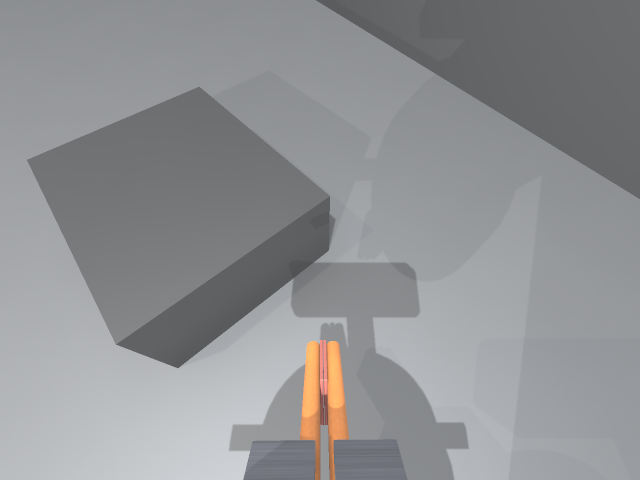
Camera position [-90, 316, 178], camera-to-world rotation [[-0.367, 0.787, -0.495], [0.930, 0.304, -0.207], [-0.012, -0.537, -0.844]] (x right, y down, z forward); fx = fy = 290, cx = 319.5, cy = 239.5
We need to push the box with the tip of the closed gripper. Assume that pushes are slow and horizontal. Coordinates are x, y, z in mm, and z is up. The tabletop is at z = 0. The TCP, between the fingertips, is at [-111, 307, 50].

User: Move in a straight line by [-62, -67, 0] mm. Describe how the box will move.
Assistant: It slides, and turns counterclockwise by about 10° (seen from above).

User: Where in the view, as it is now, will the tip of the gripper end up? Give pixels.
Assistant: [252, 204]

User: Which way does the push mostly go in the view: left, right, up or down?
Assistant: up

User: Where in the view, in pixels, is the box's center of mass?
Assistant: [190, 209]

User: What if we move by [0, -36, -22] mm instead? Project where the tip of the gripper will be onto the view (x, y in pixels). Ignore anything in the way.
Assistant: [256, 339]
